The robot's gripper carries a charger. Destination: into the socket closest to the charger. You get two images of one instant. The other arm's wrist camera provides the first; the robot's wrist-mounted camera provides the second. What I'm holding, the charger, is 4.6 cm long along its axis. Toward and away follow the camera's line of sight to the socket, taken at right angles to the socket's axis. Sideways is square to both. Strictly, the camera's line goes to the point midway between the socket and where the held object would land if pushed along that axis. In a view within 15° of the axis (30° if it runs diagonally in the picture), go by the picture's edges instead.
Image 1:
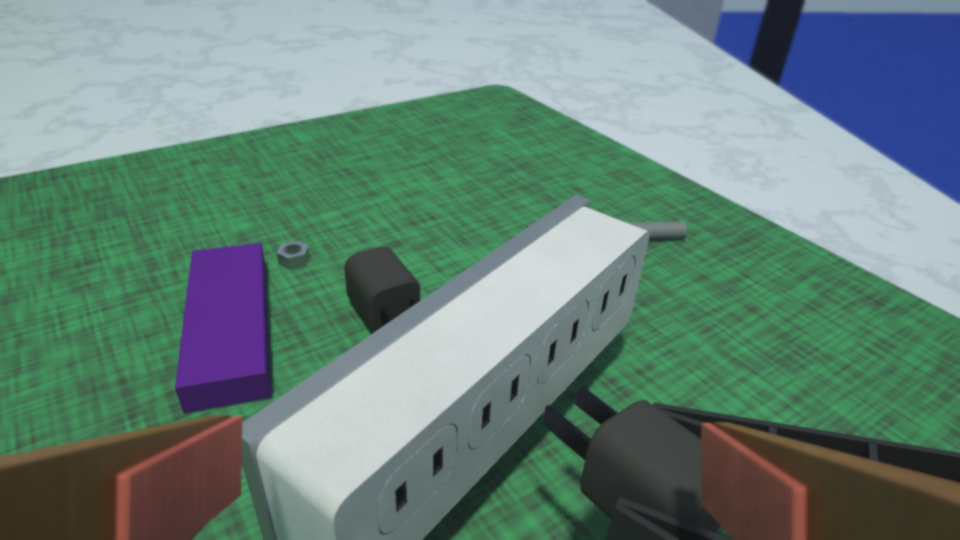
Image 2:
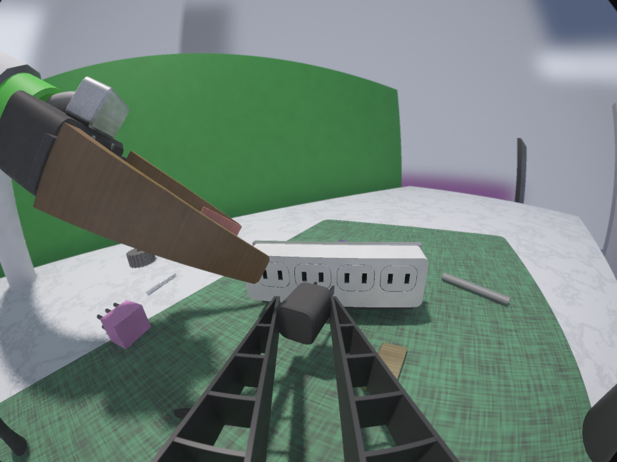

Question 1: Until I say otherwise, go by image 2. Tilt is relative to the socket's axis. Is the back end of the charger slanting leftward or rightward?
It slants leftward.
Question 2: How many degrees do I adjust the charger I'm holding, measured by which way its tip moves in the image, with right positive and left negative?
-12°
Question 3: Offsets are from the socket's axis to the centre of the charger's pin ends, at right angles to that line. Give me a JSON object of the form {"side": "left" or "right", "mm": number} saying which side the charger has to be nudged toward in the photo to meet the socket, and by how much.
{"side": "left", "mm": 11}
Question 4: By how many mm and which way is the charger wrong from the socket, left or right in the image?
11 mm right
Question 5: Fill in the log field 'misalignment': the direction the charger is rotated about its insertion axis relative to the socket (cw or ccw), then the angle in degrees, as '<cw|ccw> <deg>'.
cw 4
